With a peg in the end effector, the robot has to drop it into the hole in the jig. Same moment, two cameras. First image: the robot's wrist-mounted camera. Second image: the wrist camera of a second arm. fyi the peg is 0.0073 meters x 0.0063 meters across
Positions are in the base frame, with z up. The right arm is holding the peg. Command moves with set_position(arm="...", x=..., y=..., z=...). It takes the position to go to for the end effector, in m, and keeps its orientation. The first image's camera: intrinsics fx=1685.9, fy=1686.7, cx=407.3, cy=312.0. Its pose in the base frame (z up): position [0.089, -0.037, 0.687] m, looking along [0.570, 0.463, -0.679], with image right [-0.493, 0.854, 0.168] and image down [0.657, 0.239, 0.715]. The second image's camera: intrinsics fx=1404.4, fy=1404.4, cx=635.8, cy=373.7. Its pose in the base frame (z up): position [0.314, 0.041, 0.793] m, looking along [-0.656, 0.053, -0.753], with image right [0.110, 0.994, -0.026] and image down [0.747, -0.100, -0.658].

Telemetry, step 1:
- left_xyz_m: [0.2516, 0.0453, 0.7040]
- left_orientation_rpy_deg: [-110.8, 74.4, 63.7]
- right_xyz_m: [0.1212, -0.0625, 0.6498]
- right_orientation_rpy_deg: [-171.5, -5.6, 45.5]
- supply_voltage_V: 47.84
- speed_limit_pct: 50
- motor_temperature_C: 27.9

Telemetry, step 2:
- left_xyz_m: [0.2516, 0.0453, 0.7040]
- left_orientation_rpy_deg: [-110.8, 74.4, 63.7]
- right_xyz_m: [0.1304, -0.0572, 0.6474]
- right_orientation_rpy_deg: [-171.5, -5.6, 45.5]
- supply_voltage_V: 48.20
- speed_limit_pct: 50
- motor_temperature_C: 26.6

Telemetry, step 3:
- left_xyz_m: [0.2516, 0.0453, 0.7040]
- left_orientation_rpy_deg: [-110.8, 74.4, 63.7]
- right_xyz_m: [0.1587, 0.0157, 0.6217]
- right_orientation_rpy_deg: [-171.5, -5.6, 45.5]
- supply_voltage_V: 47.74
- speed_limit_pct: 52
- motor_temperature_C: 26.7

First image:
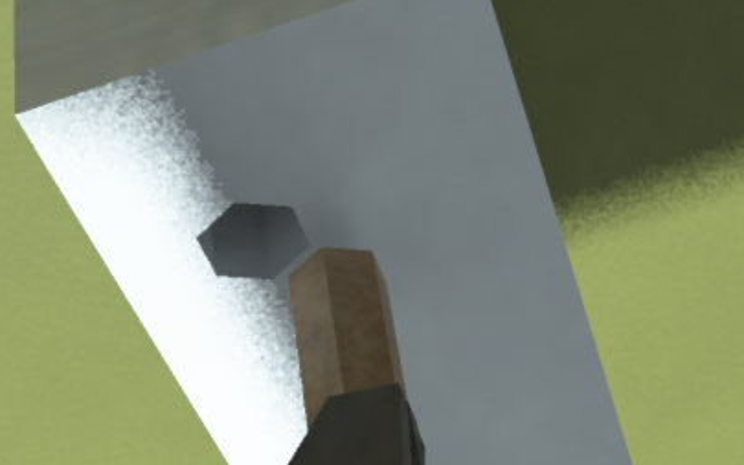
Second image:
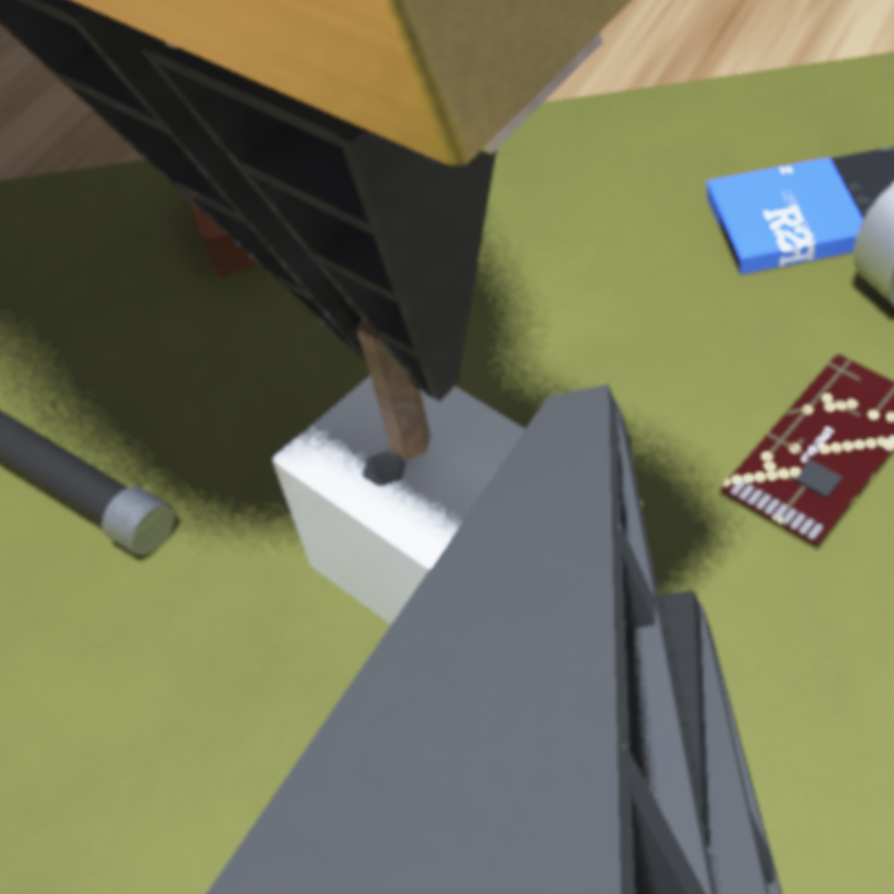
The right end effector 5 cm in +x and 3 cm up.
set_position(arm="right", x=0.2087, y=0.0157, z=0.6517)

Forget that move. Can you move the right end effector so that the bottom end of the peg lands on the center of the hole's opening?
set_position(arm="right", x=0.1607, y=0.0105, z=0.6181)
